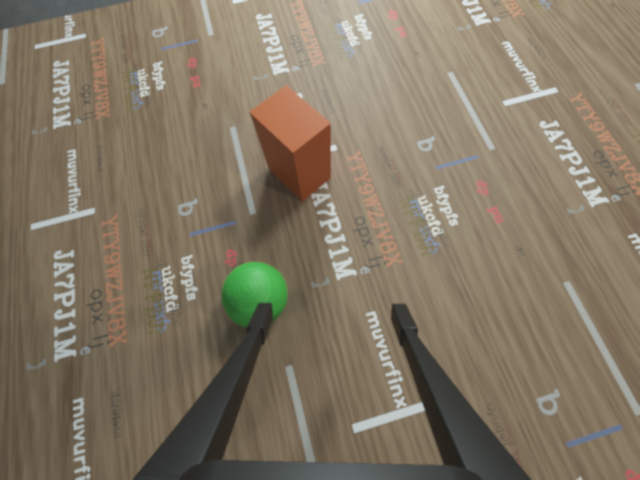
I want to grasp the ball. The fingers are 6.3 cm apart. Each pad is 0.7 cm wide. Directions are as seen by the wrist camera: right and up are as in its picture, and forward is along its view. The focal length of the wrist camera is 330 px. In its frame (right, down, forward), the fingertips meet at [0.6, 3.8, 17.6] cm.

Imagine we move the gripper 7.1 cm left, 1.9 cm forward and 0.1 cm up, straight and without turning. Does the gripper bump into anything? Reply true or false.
false
